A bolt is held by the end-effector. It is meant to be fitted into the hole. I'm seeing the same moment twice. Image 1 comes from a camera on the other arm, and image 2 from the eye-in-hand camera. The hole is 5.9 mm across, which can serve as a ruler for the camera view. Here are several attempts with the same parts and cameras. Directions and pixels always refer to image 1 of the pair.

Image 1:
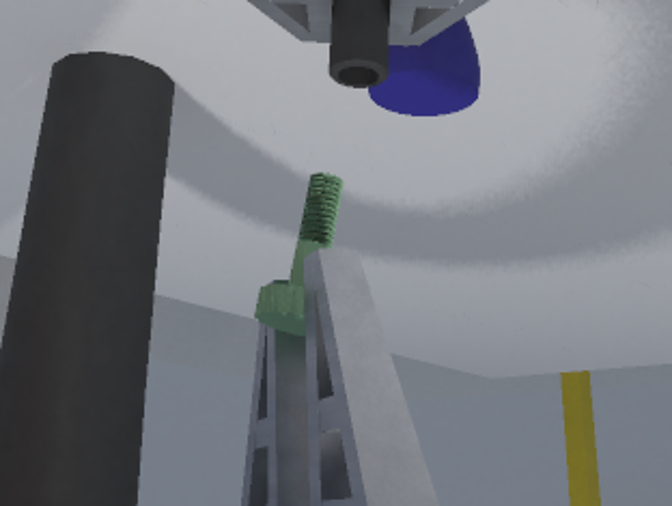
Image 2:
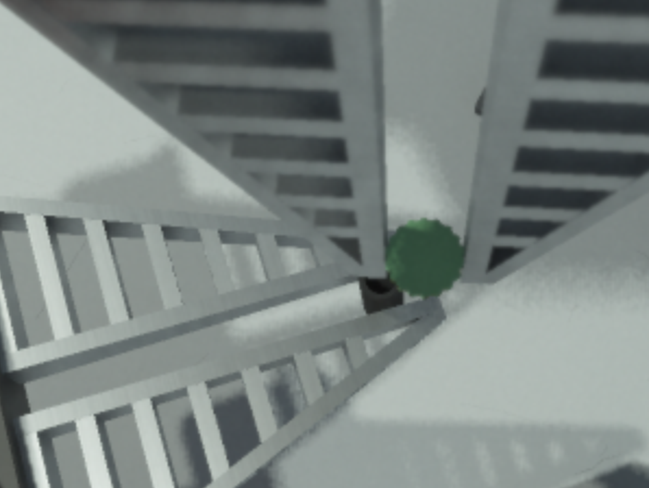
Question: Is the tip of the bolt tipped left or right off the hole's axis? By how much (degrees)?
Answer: 7° right
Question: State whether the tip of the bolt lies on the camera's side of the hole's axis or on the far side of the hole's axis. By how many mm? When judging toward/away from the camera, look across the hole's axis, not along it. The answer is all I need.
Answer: 6 mm to the far side
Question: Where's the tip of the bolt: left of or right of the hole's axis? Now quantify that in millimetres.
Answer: 4 mm left
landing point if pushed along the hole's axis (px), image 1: (331, 93)
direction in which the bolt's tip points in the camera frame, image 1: [0.20, -0.84, 0.50]

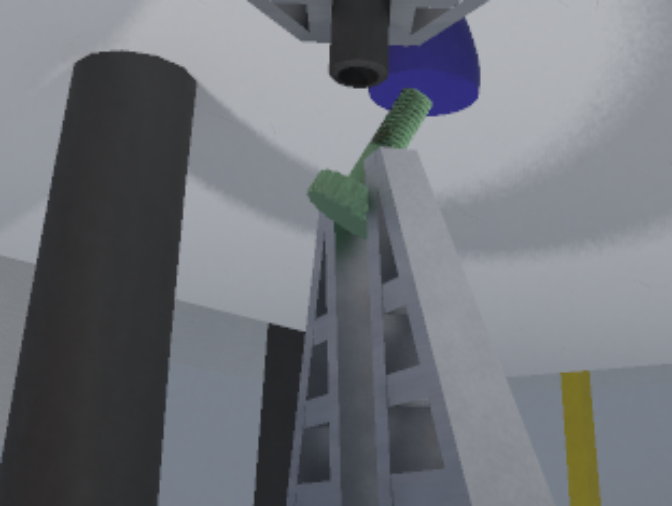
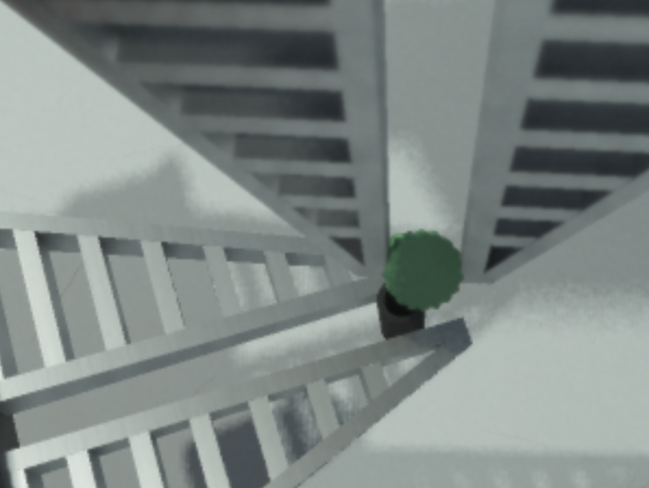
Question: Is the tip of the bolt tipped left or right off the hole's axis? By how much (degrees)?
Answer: 29° right
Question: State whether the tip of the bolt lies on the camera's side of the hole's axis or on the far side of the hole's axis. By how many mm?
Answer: 3 mm to the far side
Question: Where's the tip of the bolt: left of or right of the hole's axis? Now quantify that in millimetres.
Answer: 8 mm right
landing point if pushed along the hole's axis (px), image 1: (417, 87)
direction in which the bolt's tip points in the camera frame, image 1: [0.54, -0.75, 0.37]

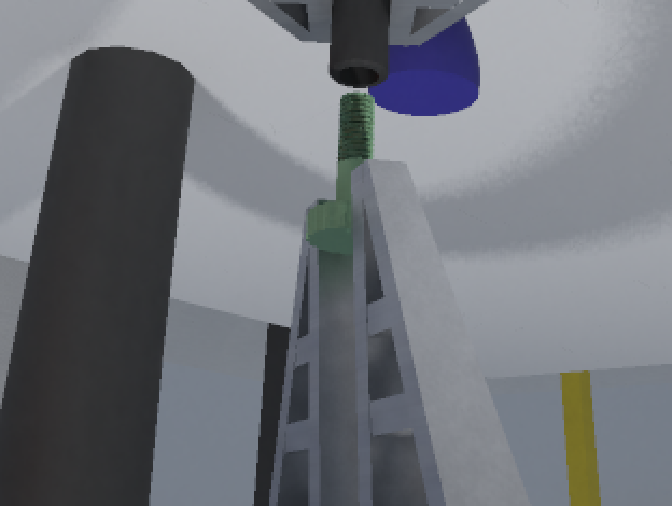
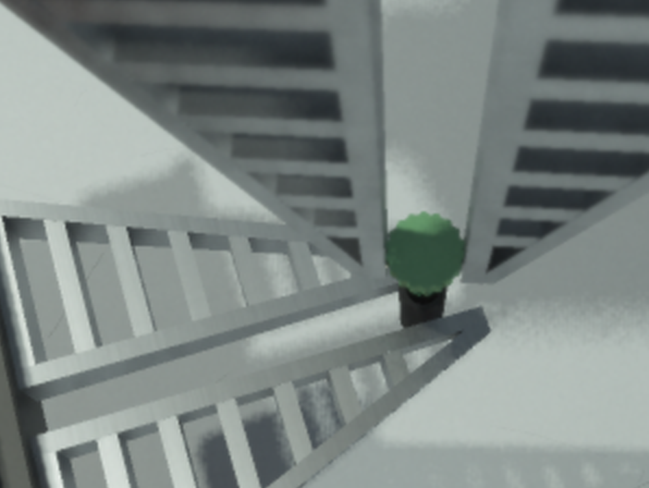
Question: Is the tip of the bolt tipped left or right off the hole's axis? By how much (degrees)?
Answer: 0°
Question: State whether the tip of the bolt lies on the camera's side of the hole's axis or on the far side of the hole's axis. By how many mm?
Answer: 0 mm
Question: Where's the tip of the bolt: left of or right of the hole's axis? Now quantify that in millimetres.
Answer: 0 mm
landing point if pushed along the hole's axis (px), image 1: (358, 76)
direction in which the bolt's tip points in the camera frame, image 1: [0.07, -0.86, 0.50]

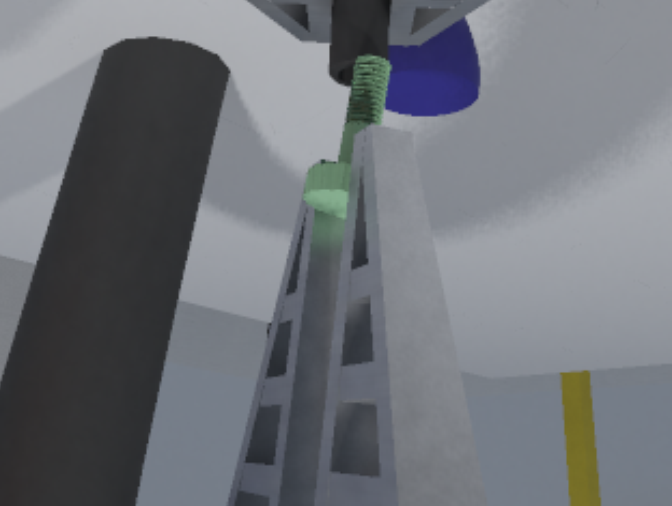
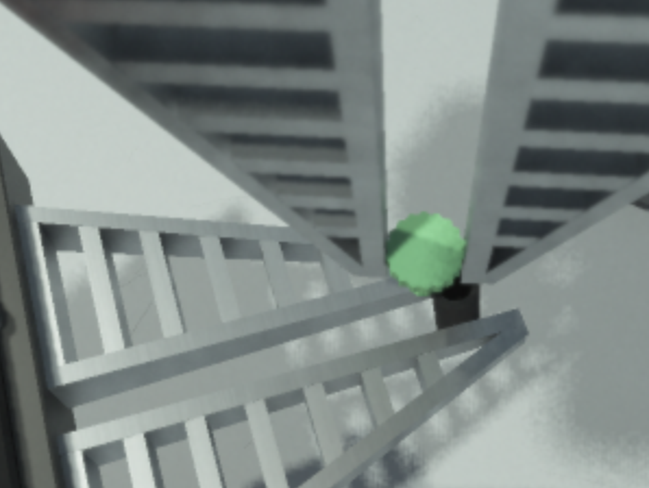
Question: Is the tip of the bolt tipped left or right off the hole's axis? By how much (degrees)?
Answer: 7° right
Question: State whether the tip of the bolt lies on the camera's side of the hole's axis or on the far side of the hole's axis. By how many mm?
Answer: 5 mm to the camera's side
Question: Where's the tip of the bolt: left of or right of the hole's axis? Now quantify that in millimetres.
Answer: 2 mm right
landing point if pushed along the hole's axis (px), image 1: (373, 60)
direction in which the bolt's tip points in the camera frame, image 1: [0.20, -0.87, 0.46]

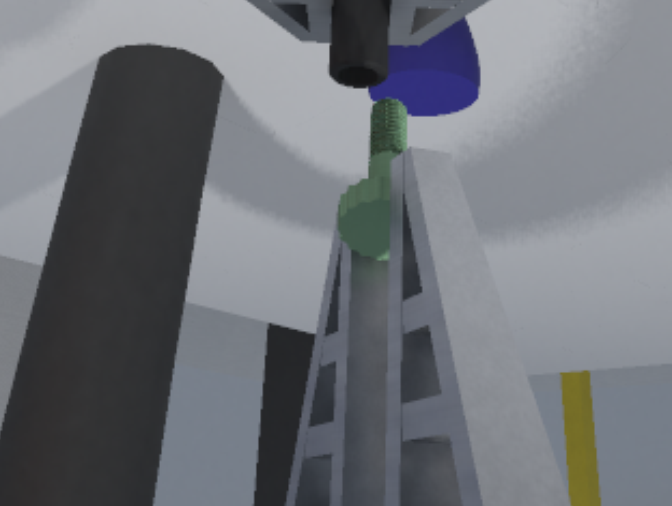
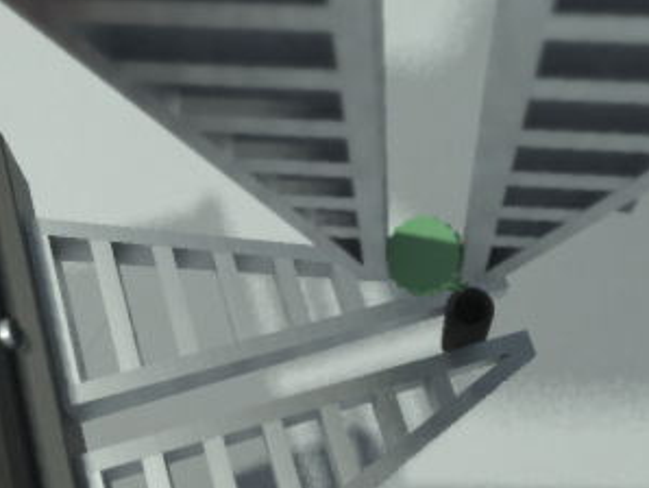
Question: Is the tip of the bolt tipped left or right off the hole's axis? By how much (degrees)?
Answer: 0°
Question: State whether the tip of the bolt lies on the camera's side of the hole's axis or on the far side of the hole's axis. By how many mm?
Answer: 1 mm to the camera's side
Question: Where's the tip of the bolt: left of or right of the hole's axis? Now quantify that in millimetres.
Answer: 4 mm right
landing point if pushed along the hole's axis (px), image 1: (389, 73)
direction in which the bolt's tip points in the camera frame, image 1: [0.10, -0.64, 0.76]
